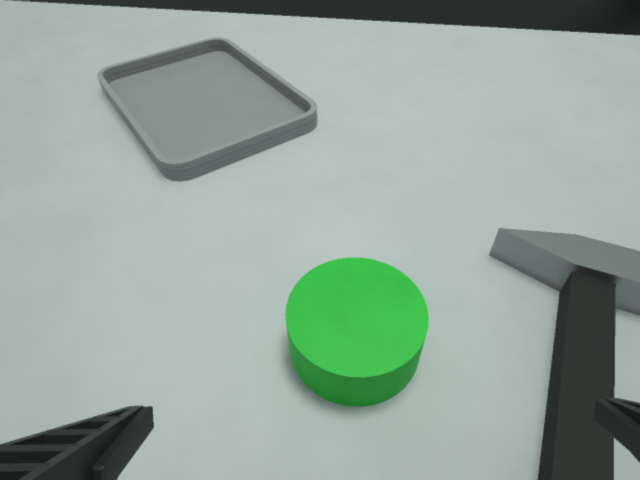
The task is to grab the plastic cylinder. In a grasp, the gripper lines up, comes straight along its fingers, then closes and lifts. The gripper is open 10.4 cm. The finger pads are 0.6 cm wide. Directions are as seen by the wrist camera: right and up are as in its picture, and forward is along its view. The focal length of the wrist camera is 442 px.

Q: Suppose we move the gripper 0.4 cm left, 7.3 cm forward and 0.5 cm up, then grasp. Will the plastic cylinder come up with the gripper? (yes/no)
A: yes

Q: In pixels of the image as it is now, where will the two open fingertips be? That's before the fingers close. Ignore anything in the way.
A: (212, 331) and (470, 326)

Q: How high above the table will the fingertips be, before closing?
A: 2.1 cm

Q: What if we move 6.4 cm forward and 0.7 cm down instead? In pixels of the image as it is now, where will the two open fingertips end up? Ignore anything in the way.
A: (216, 368) and (489, 363)

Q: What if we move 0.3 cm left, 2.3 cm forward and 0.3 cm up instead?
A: (174, 374) and (533, 368)

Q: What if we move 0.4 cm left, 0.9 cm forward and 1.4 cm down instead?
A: (152, 456) and (557, 450)

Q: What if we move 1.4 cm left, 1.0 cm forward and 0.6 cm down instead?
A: (116, 425) and (516, 419)

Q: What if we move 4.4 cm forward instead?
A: (202, 364) and (512, 359)
